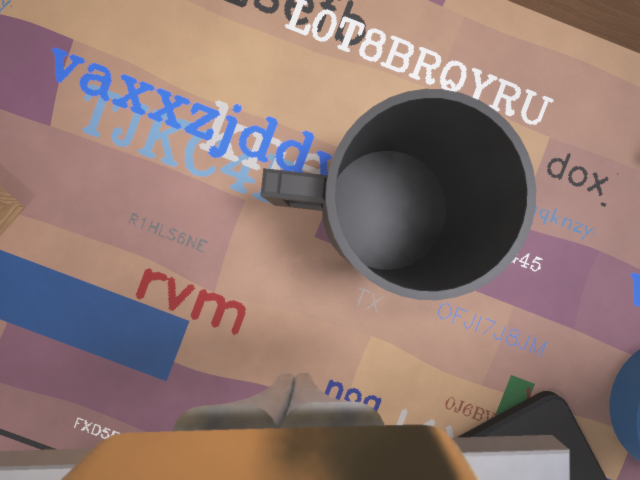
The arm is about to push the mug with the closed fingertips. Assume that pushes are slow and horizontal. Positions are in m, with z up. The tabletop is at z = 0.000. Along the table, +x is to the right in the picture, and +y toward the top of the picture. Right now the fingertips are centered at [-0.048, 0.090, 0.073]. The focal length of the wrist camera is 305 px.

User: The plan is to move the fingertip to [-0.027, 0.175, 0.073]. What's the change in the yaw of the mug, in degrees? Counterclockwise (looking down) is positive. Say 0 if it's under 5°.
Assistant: -32

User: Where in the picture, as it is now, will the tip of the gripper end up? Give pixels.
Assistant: [347, 169]

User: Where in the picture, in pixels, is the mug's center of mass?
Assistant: [388, 205]
